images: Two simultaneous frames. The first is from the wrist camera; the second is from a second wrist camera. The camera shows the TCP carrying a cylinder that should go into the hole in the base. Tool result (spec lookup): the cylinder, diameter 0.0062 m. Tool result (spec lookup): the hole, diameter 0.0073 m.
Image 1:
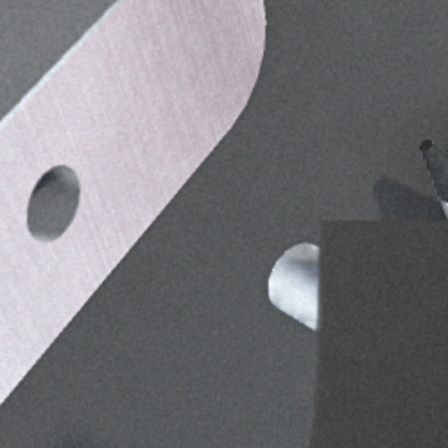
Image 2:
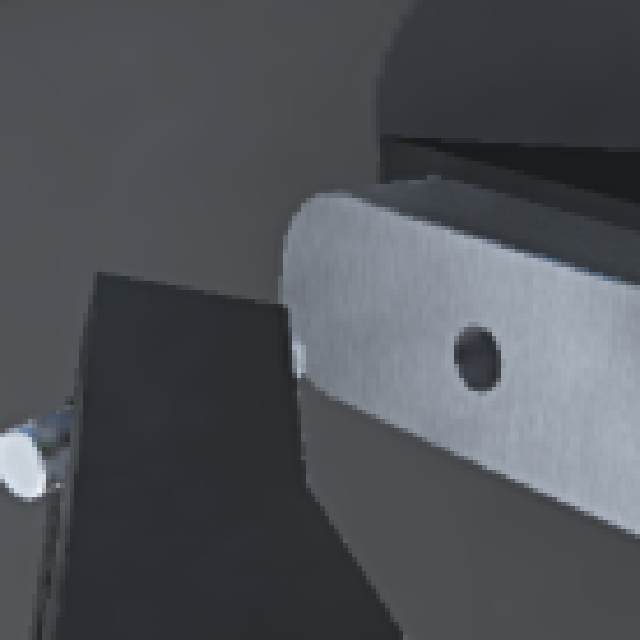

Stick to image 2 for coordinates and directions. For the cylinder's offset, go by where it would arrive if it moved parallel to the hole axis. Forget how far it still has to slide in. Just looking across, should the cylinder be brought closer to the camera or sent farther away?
closer
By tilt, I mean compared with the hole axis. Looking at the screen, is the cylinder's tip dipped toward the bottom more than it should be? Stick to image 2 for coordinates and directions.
No
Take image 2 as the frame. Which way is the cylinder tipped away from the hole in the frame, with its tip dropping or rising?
rising
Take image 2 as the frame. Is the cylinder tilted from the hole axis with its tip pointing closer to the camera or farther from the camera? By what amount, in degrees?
12 degrees farther
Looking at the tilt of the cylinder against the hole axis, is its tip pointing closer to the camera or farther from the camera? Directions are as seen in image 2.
Farther
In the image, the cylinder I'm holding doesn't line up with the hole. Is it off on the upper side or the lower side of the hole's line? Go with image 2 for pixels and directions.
upper
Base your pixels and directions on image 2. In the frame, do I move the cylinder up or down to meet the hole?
down
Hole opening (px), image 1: [53, 204]
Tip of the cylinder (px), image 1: [293, 275]
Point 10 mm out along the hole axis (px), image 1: [142, 233]
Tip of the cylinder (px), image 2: [282, 351]
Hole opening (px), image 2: [478, 359]
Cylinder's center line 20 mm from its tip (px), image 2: [137, 414]
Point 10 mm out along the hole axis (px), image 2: [404, 374]
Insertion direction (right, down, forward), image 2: [0.86, -0.04, 0.51]
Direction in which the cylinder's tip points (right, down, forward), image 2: [0.71, -0.14, 0.69]
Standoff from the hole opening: 22.8 mm
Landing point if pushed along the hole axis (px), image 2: [458, 318]
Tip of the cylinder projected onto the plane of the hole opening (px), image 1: [86, 205]
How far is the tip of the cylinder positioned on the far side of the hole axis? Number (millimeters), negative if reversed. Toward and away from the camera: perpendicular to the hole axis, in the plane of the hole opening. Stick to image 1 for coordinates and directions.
4.8
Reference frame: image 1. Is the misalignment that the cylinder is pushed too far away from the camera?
Yes
